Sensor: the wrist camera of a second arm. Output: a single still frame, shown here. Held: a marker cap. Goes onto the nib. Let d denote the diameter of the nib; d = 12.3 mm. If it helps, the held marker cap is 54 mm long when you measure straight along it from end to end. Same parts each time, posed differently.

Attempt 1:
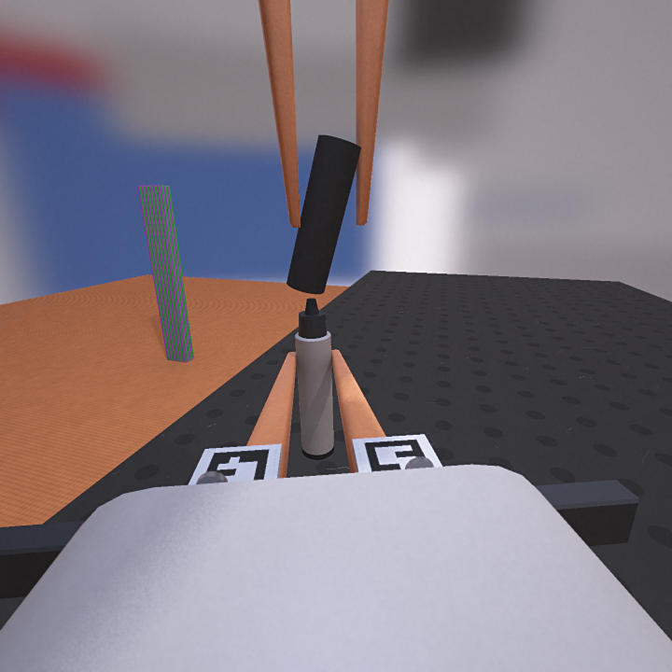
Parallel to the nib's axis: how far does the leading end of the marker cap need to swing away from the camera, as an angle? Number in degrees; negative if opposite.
-2

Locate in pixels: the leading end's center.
x=305, y=287

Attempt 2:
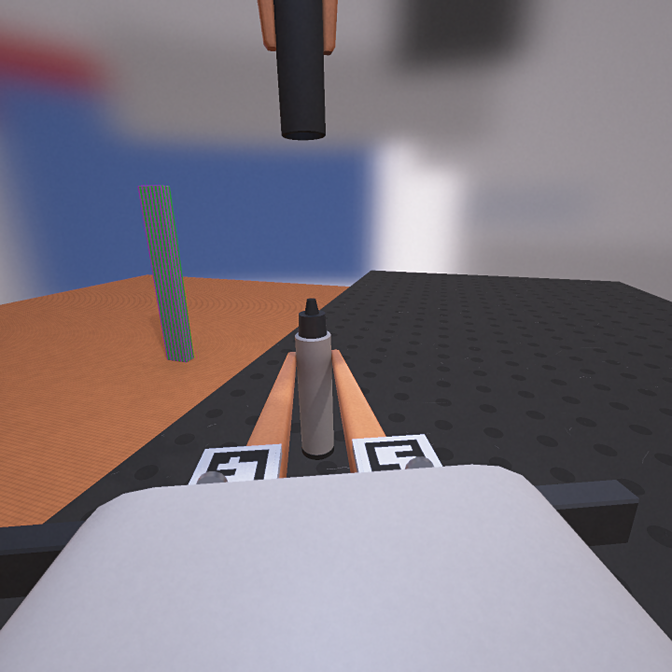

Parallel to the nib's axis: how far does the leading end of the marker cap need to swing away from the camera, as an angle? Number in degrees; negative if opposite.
0

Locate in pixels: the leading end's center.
x=303, y=136

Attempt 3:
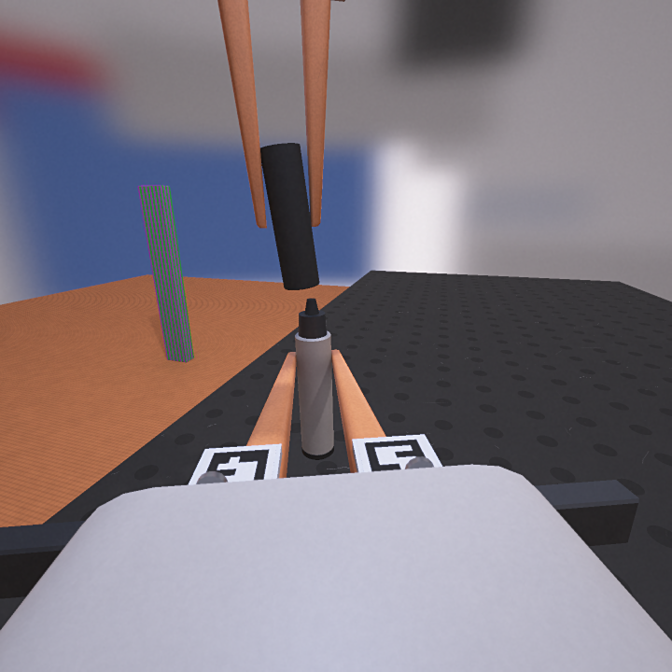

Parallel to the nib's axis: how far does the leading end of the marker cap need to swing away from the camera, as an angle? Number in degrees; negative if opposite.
-1

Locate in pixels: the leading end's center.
x=301, y=285

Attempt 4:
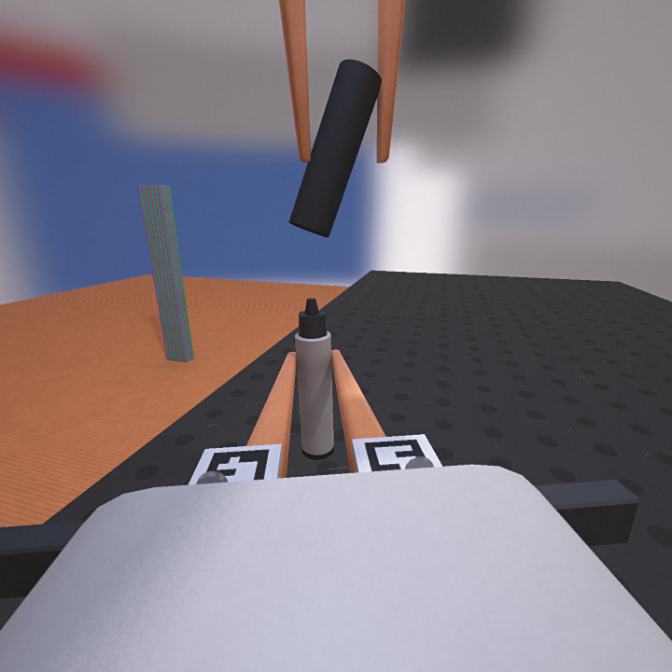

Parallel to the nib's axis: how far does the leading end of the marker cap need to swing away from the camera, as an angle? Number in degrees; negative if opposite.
7

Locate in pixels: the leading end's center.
x=308, y=230

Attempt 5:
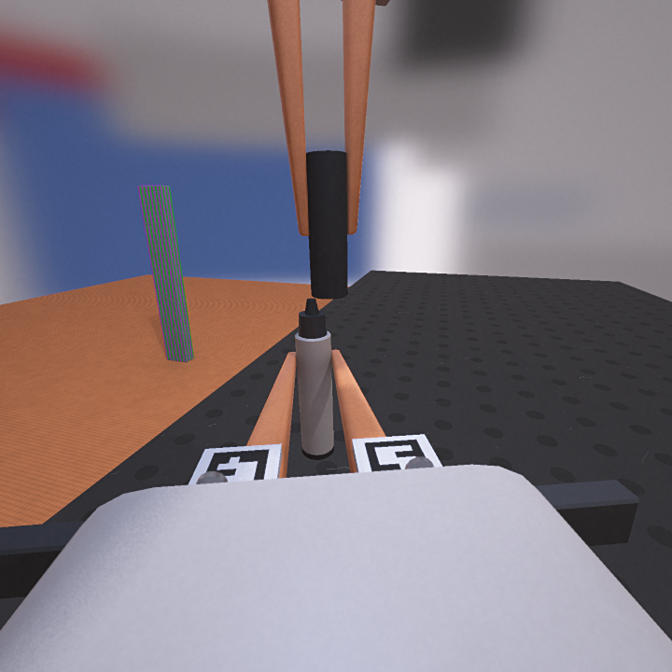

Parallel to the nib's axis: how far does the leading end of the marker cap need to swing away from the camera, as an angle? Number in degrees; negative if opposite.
0

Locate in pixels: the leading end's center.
x=329, y=295

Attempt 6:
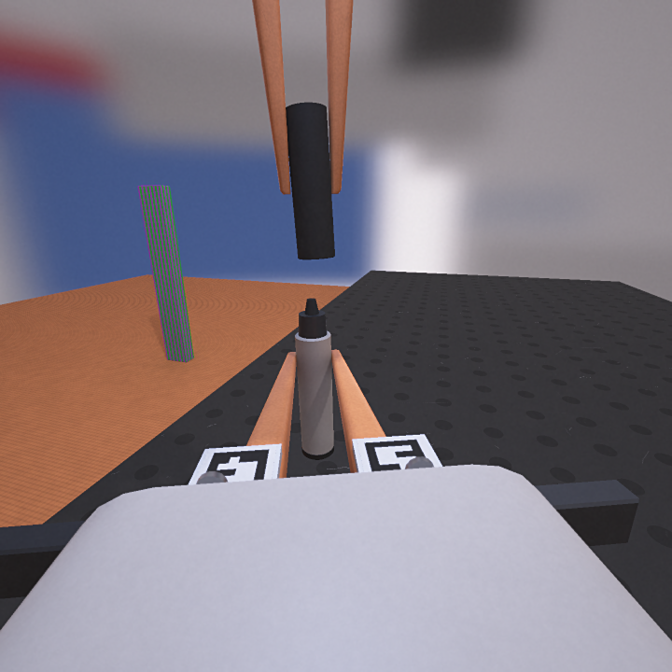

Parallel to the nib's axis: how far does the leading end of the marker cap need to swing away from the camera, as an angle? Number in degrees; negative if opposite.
2

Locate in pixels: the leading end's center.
x=316, y=257

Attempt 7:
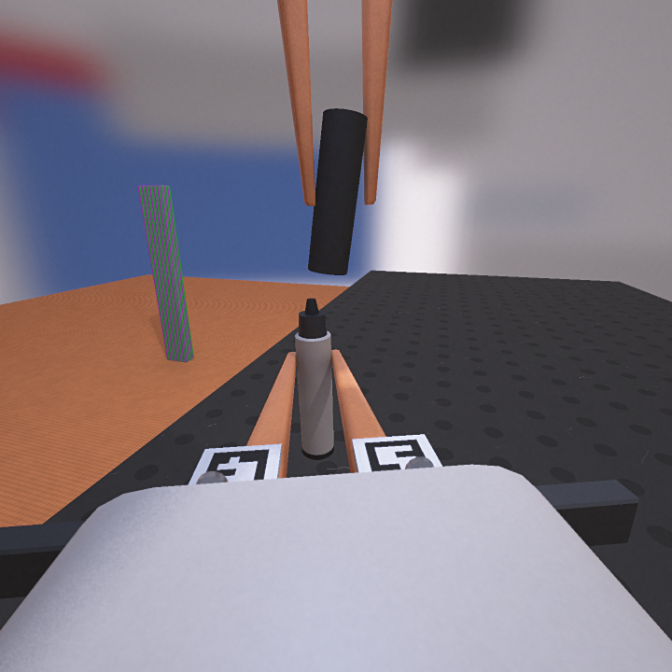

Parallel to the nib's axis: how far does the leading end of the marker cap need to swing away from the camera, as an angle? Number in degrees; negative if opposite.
2

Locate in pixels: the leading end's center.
x=327, y=271

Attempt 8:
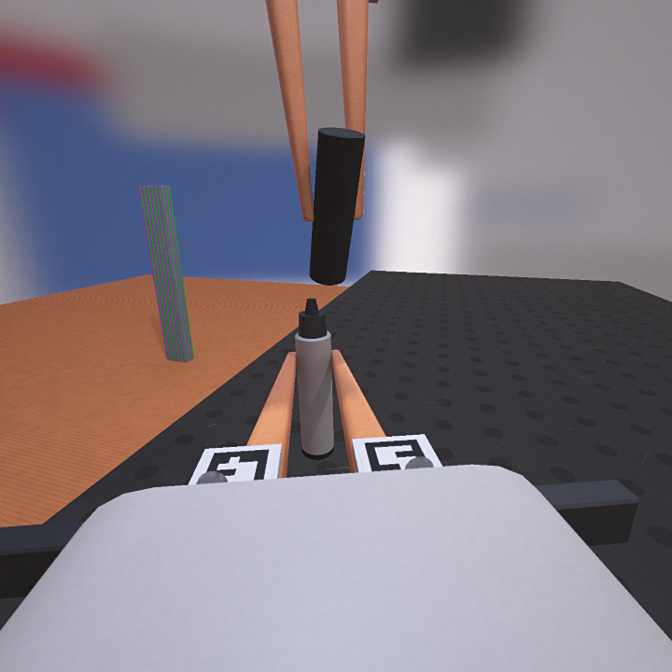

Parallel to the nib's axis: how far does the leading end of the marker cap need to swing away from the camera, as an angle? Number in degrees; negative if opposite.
-21

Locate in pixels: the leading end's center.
x=327, y=276
